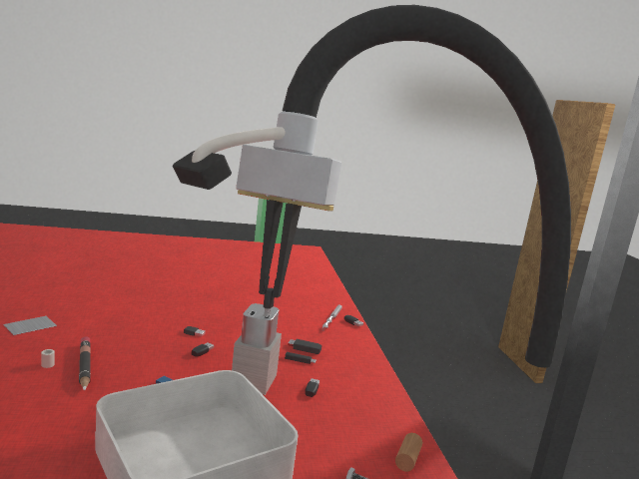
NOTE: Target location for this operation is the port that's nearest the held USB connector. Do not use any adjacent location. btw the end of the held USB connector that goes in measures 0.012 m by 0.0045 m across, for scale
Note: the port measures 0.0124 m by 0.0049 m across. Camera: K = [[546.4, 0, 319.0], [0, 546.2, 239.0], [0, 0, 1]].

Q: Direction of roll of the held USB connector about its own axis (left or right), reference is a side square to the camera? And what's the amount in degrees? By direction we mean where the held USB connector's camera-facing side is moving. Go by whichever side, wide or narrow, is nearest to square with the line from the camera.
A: Can't tell exactly from this view: somewhere between 47° left and 1° right. A closer look or another angle would help.

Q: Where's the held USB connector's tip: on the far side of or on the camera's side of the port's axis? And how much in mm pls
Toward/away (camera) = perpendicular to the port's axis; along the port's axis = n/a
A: Unclear from this view: probably between 7.0 mm to the camera's side and 6.0 mm to the far side. A closer look or another angle would help.

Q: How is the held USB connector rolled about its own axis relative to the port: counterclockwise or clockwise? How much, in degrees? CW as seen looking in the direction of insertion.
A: Can't tell exactly from this view: probably between 26° clockwise and 22° counterclockwise. I'd look again from closer, or from another side.

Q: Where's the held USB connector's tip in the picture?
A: [267, 315]

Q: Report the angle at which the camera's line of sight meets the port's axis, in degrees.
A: 66

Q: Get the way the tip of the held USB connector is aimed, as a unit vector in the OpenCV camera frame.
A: [-0.13, 0.95, 0.29]

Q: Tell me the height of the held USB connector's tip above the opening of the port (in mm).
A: 1.2

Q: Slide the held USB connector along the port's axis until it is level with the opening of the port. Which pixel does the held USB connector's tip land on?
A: [267, 316]

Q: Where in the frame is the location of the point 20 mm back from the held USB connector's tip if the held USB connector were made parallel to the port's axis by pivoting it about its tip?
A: [268, 300]
